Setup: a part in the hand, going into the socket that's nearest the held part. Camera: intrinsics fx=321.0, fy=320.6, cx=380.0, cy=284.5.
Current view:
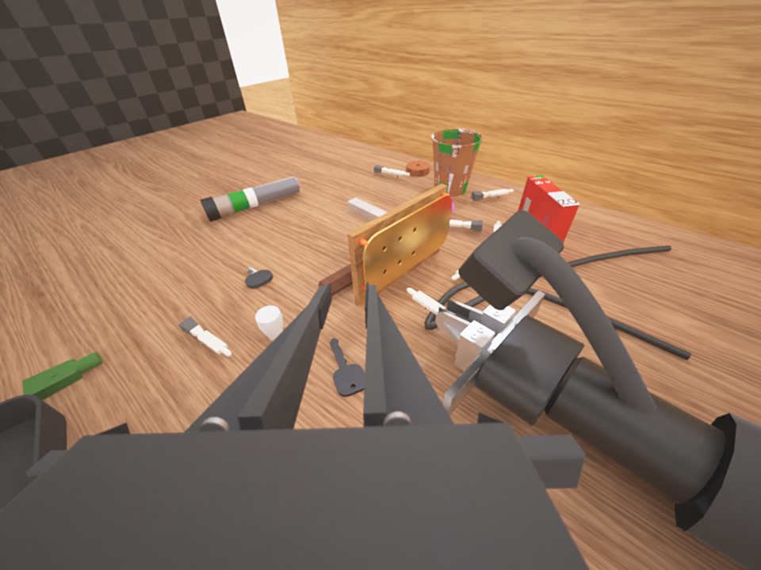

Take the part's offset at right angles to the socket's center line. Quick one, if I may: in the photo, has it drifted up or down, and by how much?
Down, 2.3 mm
